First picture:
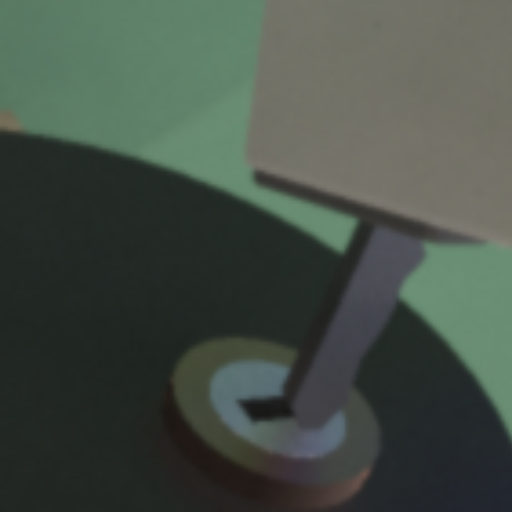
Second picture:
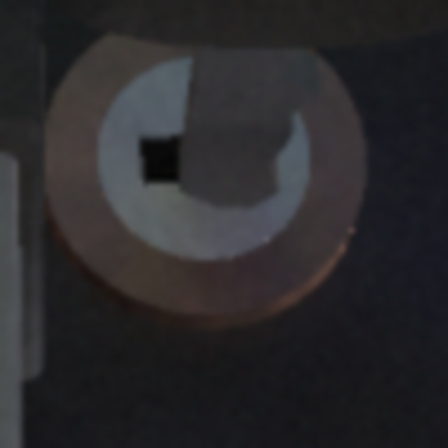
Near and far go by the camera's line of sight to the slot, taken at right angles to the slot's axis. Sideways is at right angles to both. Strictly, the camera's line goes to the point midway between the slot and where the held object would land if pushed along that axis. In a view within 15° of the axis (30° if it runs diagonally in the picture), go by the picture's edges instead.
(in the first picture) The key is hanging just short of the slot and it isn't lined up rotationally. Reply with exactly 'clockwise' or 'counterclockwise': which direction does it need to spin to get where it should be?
counterclockwise

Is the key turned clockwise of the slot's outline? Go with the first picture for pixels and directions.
Yes.

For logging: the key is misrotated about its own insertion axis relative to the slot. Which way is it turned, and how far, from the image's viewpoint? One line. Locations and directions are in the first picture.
clockwise 4 degrees

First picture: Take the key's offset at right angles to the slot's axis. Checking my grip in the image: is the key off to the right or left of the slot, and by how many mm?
Right, 2.8 mm
